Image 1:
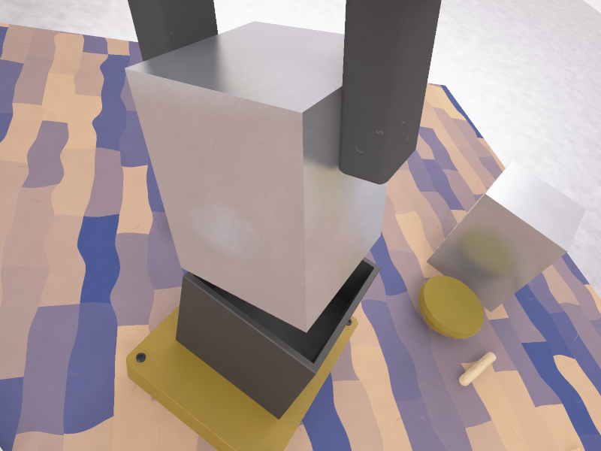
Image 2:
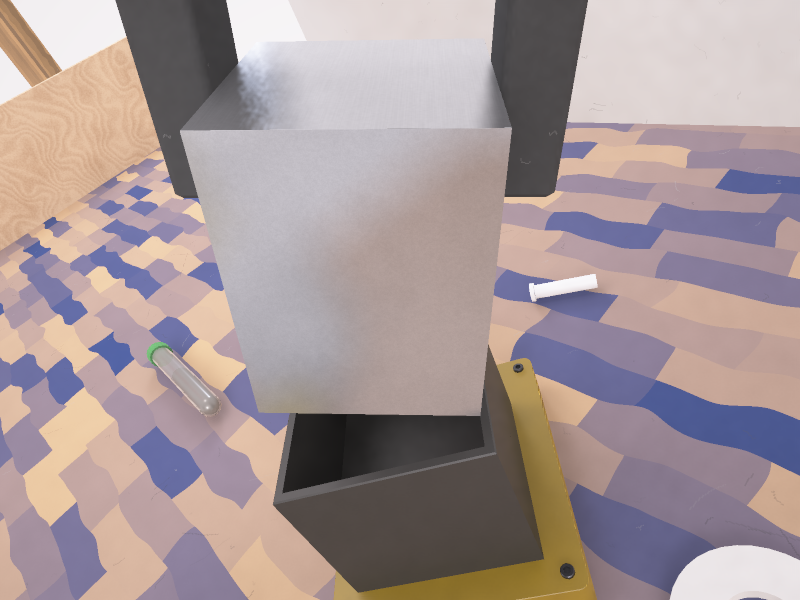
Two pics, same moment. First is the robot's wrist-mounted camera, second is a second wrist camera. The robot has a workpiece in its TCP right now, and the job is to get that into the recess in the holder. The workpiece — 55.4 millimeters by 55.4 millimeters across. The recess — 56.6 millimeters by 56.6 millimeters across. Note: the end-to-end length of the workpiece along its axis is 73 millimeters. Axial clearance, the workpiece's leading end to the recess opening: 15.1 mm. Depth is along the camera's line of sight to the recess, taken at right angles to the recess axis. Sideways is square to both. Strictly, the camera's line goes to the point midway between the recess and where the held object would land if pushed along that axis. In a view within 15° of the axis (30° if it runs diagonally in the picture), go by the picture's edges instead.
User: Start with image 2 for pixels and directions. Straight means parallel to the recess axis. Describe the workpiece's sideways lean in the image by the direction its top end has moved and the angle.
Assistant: Right, 18°

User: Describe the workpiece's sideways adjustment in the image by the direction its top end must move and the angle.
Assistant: Left, 18°

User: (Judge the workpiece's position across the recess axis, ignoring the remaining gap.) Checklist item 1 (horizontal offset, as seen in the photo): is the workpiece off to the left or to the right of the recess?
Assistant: Right

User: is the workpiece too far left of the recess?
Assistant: no

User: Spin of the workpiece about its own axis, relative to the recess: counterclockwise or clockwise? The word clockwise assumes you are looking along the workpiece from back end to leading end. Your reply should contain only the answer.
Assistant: Clockwise

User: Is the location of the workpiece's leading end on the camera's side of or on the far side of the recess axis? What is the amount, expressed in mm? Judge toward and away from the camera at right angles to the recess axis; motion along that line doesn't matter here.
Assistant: Far side, 3 mm

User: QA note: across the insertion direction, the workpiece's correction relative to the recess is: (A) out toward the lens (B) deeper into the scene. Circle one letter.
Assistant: A

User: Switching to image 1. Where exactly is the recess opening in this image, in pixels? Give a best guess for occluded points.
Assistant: [290, 271]

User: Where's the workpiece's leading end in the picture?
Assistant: [284, 251]

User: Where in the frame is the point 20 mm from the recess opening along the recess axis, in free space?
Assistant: [304, 242]

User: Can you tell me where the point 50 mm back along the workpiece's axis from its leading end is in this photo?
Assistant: [276, 132]

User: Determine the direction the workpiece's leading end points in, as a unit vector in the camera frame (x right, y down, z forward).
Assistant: [0.02, 0.77, 0.63]

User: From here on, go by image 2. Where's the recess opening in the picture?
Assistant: [380, 389]

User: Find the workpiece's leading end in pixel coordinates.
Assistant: [376, 338]

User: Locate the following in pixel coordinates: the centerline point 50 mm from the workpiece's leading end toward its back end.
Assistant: [365, 179]

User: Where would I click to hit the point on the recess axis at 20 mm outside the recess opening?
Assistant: [353, 343]

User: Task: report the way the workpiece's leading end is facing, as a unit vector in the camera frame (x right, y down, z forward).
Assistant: [0.02, 0.77, 0.63]

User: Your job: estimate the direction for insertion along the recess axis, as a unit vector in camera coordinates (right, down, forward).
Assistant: [0.36, 0.72, 0.59]

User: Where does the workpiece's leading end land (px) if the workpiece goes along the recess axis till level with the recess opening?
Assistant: [395, 372]

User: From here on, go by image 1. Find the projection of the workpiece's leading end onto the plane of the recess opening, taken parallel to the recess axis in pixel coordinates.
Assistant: [275, 272]

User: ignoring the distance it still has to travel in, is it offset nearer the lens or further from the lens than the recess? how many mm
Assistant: nearer the lens, 4 mm

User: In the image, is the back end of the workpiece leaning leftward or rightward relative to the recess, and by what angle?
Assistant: Leftward, 19°

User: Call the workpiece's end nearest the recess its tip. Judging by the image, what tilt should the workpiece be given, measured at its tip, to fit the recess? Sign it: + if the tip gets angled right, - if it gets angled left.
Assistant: -19°
